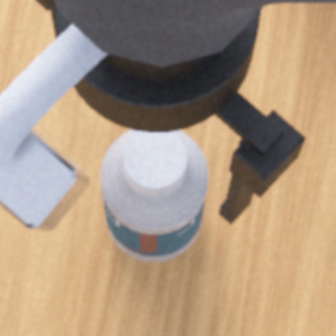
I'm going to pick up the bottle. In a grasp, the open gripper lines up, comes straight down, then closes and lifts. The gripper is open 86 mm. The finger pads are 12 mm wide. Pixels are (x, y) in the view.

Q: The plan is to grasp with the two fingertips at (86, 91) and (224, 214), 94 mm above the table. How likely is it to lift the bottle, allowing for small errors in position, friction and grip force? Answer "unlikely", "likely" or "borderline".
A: likely
